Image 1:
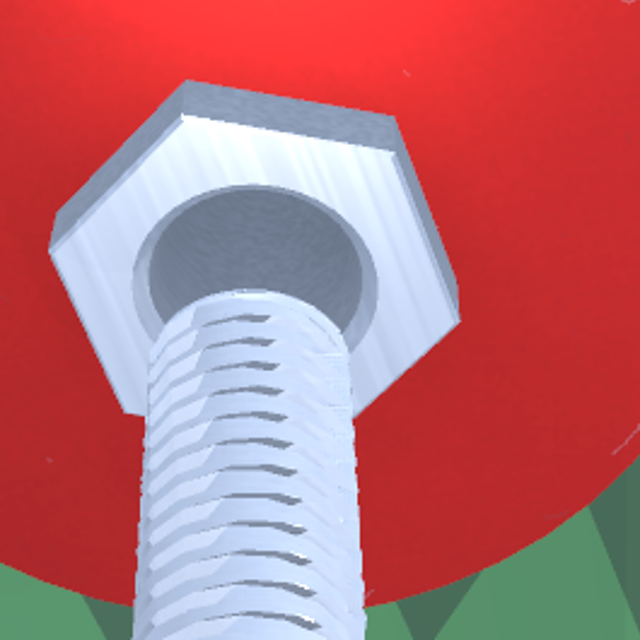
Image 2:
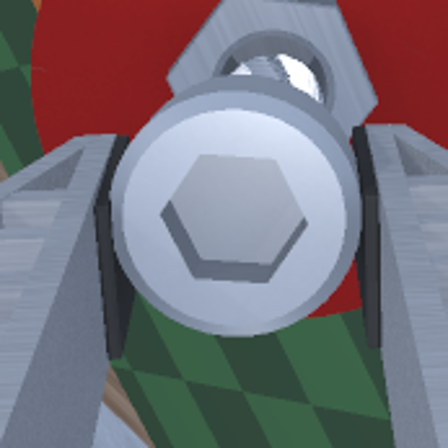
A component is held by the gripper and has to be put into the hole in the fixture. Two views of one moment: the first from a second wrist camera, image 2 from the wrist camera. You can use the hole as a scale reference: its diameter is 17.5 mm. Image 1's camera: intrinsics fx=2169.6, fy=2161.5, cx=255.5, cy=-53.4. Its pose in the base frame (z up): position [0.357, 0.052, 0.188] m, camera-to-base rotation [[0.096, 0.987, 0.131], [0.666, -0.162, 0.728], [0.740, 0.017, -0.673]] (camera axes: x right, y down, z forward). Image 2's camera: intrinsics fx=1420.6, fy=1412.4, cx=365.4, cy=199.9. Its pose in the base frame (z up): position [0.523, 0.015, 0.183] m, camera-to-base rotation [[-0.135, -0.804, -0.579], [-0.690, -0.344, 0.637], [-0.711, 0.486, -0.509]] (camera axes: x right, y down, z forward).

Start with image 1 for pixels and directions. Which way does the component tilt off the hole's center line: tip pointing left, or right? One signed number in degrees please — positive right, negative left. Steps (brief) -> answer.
Tip at [249, 362]
20 mm back along its center line: [249, 558]
If it were straight, that would be at [238, 536]
The difference has a component of 12.2 px right
At about 14.47 px/mm, that's 12.2 / 14.47 = 0.8 mm
Its rear end leans asin(0.8 / 20) = 2° that way, so its tip points left
Final answer: -2
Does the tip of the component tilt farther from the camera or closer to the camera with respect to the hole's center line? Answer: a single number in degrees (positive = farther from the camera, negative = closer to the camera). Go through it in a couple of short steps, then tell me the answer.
Tip at [249, 362]
20 mm back along its center line: [249, 558]
If it were straight, that would be at [238, 536]
The difference has a component of 22.9 px farther from the camera
At about 11.29 px/mm, that's 22.9 / 11.29 = 2.0 mm
Its rear end leans asin(2.0 / 20) = 6° that way, so its tip points closer to the camera
Final answer: -6
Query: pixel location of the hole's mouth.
[254, 289]
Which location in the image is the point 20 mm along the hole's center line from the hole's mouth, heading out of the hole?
[244, 446]
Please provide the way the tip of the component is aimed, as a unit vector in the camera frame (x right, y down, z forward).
[0.00, -0.52, 0.85]
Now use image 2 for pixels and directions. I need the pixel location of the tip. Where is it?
[273, 104]
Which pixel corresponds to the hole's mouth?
[273, 91]
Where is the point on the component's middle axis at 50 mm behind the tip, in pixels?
[253, 161]
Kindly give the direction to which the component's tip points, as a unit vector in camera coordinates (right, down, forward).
[-0.02, -0.20, 0.98]
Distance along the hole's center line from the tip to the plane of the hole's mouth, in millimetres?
9.6 mm
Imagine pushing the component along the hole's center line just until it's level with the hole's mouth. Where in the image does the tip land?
[273, 90]
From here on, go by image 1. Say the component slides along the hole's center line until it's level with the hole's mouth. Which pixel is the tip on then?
[254, 291]
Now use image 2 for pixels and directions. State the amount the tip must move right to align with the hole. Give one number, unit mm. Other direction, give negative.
0.0
